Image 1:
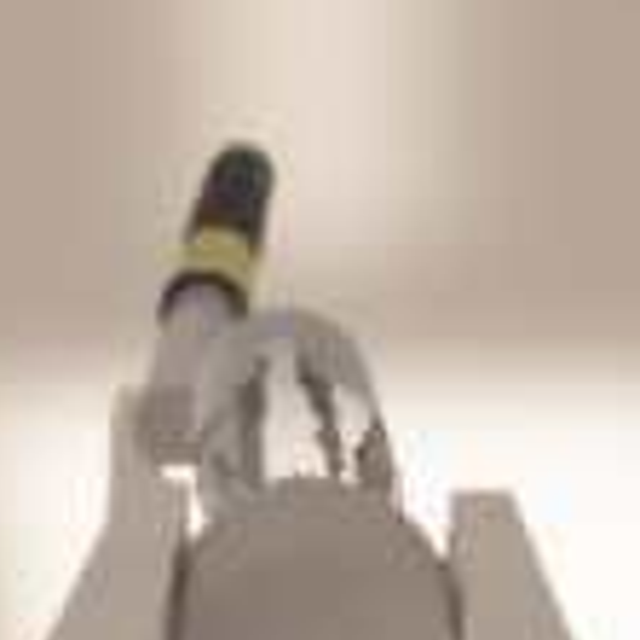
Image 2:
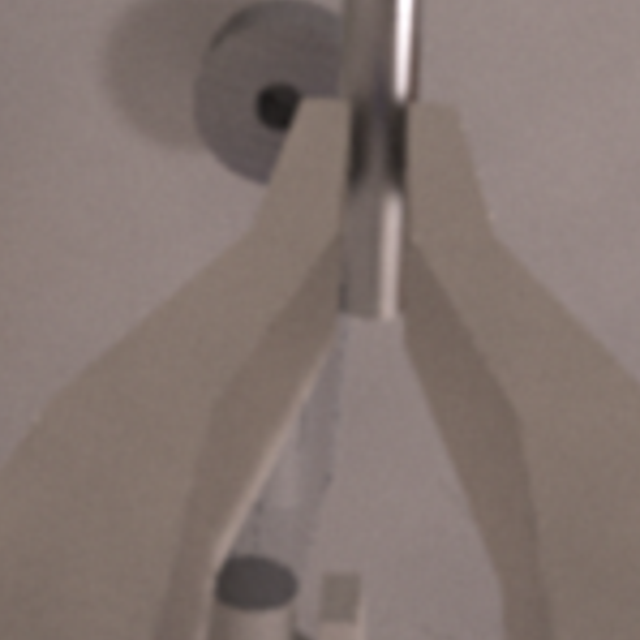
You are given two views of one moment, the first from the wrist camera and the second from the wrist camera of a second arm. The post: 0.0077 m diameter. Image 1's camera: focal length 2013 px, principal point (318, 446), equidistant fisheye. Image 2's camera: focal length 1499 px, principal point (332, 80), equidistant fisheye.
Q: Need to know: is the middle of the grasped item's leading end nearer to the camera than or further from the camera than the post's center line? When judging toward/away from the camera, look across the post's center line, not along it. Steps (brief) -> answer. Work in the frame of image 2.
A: Image 2: leading end at (275, 288), post at (371, 302)
Image 1: leading end at (284, 395), post at (175, 427)
Let g be the gap along the axis, d the offset away from image 2's camera, and s the offset to the right in image 2
s ≈ -9.8 mm
In image 2 it looks -1.0 mm out along the axis: 0.9 g - 0.44 d - 0.02 s = -1.0
In image 1 it looks -5.2 mm out along the axis: 0.31 g - 0.93 d + 0.19 s = -5.2
Solving: g = 0.5 mm, d = 3.8 mm
Final answer: Further

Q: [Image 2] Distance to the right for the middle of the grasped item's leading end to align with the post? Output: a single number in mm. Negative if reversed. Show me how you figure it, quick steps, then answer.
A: Leading end at (275, 288), post at (371, 302)
Gap along the axis ≈ 0.6 mm
Pushed straight on, it lands at (275, 282)
Its miss has a component of 96.0 px to the left
Scale that way ≈ 9.84 px/mm
Offset = 96.0 / 9.84 = 9.8 mm
Final answer: 9.8

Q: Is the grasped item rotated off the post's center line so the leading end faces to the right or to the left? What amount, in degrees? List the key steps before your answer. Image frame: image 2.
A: Leading end at (275, 288)
30 mm back along its center line: (257, 523)
If it were straight, that would be at (272, 526)
The difference has a component of 15.6 px to the left
At about 8.92 px/mm, that's 15.6 / 8.92 = 1.7 mm
Its tail end leans asin(1.7 / 30) = 3° that way, so its leading end points to the right
Final answer: 3° right
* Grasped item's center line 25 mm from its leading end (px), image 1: (295, 484)
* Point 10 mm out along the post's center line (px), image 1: (165, 463)
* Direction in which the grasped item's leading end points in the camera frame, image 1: [-0.05, -0.30, 0.95]
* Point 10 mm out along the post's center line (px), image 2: (367, 388)
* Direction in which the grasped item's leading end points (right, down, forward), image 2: [0.09, -0.94, -0.32]
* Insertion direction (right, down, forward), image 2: [0.03, -0.95, -0.31]
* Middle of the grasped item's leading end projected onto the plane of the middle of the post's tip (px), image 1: (285, 393)

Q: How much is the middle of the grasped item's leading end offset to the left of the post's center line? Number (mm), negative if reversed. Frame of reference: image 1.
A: -9.2

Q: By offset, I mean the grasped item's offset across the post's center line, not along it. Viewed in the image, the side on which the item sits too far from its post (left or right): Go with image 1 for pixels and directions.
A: Right
